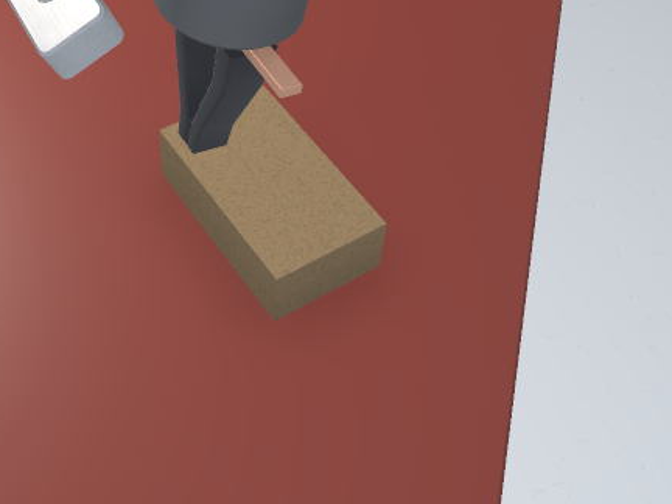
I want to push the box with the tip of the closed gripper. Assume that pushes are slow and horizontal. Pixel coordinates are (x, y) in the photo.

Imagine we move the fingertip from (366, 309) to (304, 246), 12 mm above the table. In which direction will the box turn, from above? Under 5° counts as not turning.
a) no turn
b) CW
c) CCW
a
